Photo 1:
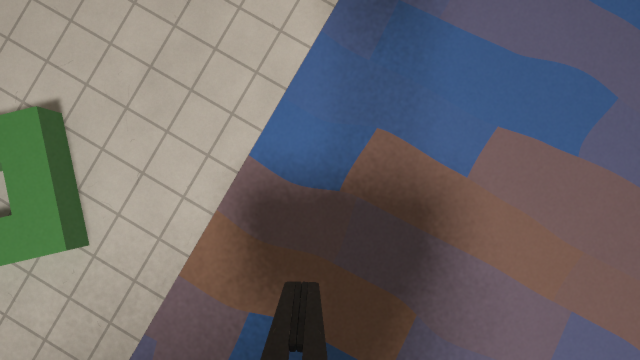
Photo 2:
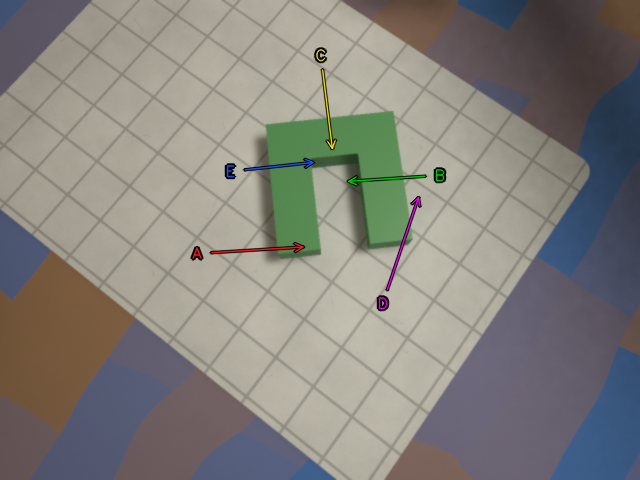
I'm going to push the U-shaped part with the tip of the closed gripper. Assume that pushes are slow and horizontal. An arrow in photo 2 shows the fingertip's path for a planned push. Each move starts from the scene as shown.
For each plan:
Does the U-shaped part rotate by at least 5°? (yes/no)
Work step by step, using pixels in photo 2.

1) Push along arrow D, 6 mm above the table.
Center of mass: (336, 178)
Path: (387, 289) to (418, 197)
Looking along the push, its line passes 59 mm right of the center of mass.
Pushing on the right turns it counterclockwise.
Answer: yes

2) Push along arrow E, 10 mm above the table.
Center of mass: (336, 178)
Path: (244, 169) to (313, 162)
Looking along the push, its line passes 14 mm left of the center of mass.
Pushing on the left turns it clockwise.
Answer: yes
